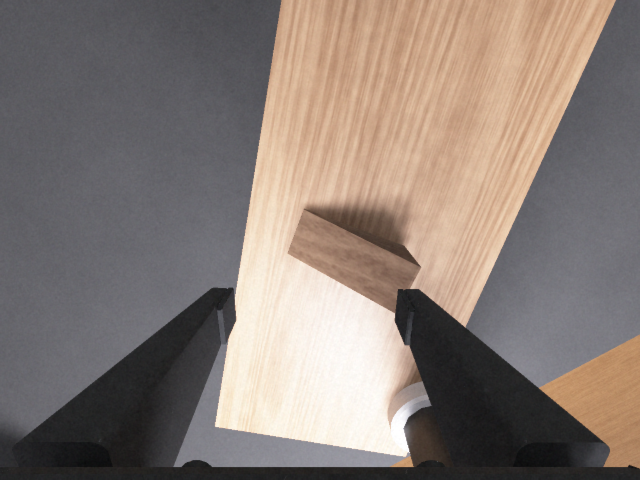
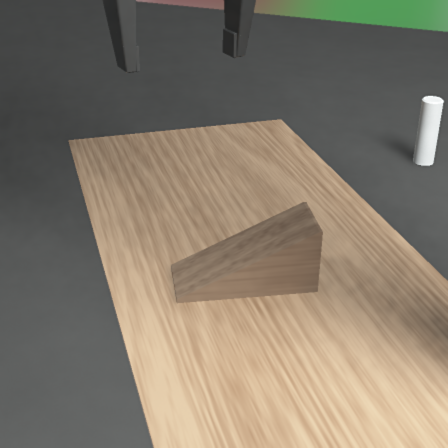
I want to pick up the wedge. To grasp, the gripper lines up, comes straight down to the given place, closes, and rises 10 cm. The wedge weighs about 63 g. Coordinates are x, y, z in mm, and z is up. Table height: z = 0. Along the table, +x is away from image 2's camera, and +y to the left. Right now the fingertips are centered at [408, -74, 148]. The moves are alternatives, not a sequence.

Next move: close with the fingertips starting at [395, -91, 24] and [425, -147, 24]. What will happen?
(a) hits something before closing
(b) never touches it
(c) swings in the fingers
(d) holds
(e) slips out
a

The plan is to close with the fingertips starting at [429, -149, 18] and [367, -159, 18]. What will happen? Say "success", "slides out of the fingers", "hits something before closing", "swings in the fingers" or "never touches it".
success

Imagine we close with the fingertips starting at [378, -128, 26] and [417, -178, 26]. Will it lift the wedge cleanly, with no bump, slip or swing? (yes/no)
no

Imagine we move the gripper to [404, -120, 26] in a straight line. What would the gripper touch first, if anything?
The wedge

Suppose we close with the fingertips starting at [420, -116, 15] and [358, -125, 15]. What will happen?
It's held firmly, and lifts cleanly.

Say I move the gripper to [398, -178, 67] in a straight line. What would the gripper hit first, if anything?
Nothing

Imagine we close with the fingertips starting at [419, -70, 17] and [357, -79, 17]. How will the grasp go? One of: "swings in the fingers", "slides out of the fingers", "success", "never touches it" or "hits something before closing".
never touches it

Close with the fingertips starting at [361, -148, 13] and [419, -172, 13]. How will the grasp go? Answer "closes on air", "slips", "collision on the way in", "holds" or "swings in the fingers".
slips

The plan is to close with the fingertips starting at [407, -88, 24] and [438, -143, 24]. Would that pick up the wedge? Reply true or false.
false

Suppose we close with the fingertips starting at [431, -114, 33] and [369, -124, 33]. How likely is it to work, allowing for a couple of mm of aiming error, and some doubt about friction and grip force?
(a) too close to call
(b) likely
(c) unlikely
a
